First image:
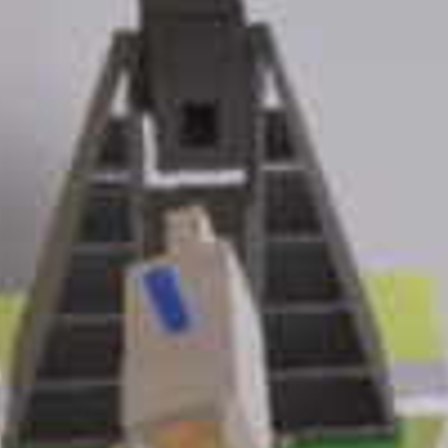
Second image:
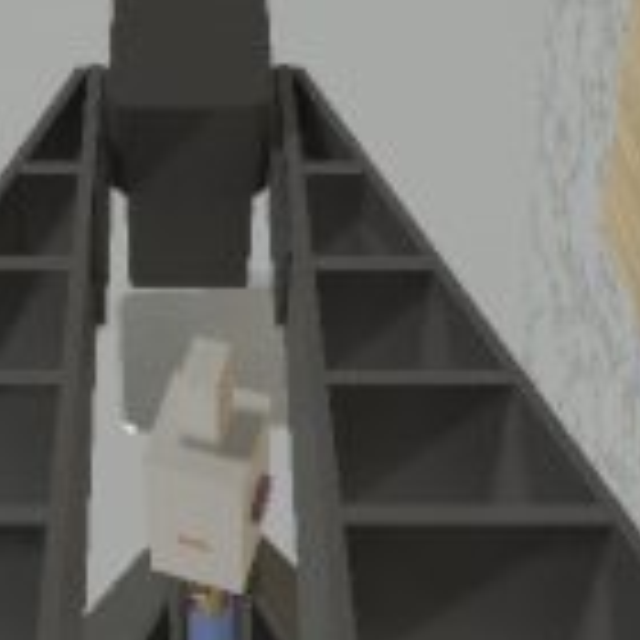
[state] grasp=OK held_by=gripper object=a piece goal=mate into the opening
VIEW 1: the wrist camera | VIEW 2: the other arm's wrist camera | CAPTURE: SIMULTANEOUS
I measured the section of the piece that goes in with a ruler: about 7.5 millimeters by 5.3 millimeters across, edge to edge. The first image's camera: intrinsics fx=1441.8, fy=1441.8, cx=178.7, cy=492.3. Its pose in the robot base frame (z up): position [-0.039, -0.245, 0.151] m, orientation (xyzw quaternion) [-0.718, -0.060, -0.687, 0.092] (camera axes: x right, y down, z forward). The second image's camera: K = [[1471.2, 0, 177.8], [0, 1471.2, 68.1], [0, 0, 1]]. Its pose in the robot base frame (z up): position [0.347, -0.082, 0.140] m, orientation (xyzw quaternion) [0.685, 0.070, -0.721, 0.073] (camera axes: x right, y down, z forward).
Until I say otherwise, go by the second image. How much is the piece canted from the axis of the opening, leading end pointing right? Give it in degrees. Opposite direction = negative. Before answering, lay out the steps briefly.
Leading end at [205, 362]
50 mm back along its center line: [210, 531]
If it were straight, that would be at [201, 543]
The difference has a component of 8.6 px right
At about 6.38 px/mm, that's 8.6 / 6.38 = 1.3 mm
Its back end leans asin(1.3 / 50) = 1° that way, so its leading end points left
Answer: -1

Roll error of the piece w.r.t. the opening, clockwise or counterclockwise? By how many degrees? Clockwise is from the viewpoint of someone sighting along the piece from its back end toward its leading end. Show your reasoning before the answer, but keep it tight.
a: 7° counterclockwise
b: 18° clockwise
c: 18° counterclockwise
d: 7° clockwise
Across its leading end, its midline runs from [186, 357] to [225, 367]
Matched to the opening, that would run from [185, 362] to [225, 361]
So it's rolled about 18° counterclockwise
Answer: c

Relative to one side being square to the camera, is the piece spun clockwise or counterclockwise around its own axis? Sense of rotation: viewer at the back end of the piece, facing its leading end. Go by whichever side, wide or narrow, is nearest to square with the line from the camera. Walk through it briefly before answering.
Across its leading end, its midline runs from [186, 357] to [225, 367]
Square to the camera, that would run from [185, 362] to [225, 361]
So it's rolled about 18° counterclockwise
Answer: Counterclockwise

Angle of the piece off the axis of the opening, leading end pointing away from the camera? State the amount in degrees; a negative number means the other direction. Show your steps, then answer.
Leading end at [205, 362]
50 mm back along its center line: [210, 531]
If it were straight, that would be at [201, 543]
The difference has a component of 12.2 px farther from the camera
At about 5.93 px/mm, that's 12.2 / 5.93 = 2.1 mm
Its back end leans asin(2.1 / 50) = 2° that way, so its leading end points closer to the camera
Answer: -2

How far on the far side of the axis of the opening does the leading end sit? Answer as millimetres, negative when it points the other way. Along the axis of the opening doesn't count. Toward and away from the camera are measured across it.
-5.9

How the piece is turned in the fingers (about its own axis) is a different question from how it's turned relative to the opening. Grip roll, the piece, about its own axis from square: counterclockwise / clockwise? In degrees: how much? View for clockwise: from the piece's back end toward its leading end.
18° counterclockwise
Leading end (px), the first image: [191, 228]
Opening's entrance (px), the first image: [200, 125]
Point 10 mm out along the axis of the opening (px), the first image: [203, 159]
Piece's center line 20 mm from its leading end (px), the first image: [194, 305]
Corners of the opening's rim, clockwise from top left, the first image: [181, 104], [217, 102], [218, 146], [182, 148]
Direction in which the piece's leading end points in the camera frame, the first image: [-0.01, -0.67, 0.74]
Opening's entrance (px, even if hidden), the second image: [188, 234]
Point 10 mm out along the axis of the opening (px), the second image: [188, 282]
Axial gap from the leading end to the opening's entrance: 19.4 mm
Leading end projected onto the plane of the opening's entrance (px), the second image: [207, 272]
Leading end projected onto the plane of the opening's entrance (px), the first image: [186, 159]
